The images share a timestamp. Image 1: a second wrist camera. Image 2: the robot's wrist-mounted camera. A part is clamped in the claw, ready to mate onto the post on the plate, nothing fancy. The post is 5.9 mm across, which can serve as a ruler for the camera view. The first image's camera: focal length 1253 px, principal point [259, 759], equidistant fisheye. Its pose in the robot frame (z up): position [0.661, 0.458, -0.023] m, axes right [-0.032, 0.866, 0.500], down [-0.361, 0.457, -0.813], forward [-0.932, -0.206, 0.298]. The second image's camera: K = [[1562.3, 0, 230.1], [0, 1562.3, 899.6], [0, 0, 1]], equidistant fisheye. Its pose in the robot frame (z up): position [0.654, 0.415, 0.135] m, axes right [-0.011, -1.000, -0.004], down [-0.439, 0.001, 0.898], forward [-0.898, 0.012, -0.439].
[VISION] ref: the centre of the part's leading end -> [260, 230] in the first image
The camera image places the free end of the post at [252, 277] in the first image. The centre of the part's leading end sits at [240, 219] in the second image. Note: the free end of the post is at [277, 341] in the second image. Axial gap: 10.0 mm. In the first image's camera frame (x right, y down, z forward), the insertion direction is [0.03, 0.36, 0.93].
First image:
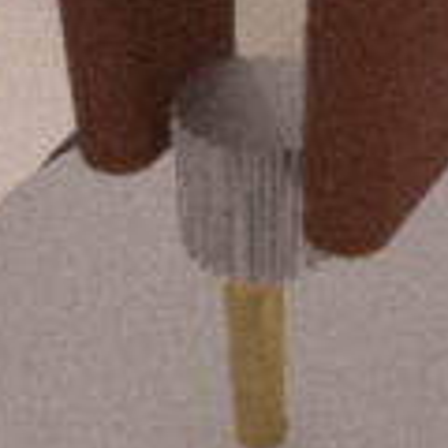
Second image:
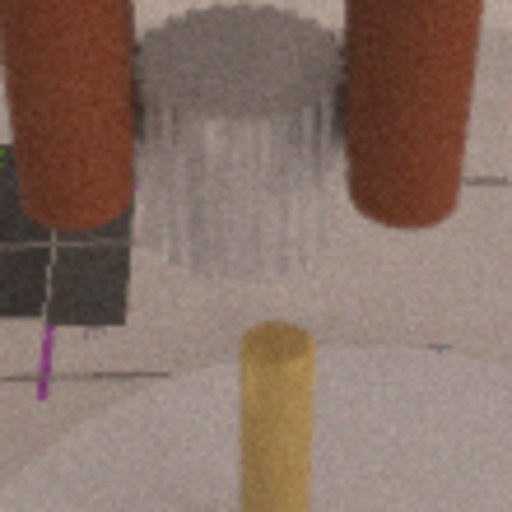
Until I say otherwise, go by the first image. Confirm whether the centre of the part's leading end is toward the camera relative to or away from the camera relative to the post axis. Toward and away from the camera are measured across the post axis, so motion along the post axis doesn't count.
toward
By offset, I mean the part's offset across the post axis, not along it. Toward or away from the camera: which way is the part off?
Toward the camera
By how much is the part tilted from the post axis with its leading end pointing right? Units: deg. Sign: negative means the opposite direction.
-1
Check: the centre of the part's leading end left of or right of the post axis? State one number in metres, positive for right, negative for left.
0.001
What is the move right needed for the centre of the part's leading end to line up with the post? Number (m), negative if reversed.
-0.001
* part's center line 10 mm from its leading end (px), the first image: [259, 144]
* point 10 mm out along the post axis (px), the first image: [248, 203]
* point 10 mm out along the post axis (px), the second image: [279, 241]
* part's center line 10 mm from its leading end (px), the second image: [239, 111]
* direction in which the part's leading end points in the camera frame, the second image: [0.01, 0.40, 0.92]
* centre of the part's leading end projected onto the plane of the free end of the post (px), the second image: [241, 319]
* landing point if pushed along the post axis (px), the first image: [263, 304]
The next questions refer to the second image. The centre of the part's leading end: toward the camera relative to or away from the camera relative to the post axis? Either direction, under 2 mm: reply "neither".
away
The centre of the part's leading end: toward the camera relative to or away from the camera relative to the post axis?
away
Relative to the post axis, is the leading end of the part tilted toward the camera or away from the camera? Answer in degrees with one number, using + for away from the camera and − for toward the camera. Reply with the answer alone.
3
